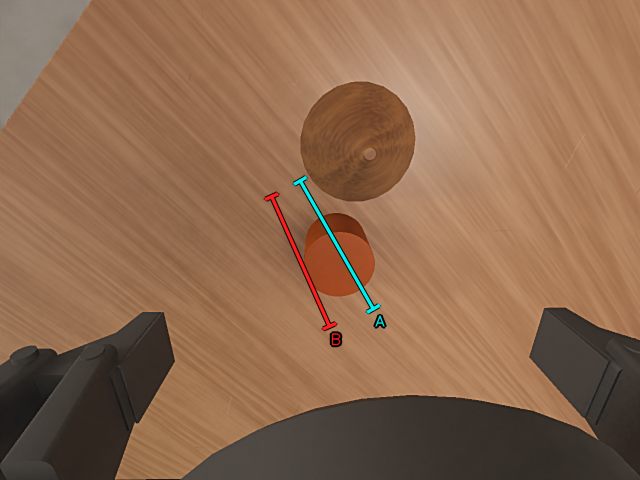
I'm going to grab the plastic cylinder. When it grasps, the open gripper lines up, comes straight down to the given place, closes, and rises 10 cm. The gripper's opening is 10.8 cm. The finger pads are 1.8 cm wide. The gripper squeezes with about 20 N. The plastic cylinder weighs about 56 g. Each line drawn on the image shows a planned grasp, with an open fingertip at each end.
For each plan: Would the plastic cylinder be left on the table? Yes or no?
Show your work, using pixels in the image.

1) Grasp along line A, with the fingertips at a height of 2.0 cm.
Open fingertips: (300, 180) and (373, 308)
Way in: clear.
The fingers overlap it by 2.0 cm from their tips.
Width at the pads: 4.4 cm
Once gripped, the pads press on it head-on.
Weight: about 56 g
Center of mass: (337, 252), 0.2 cm horizontally from the middle of where it's gripped
The pads can hold that.
Answer: No
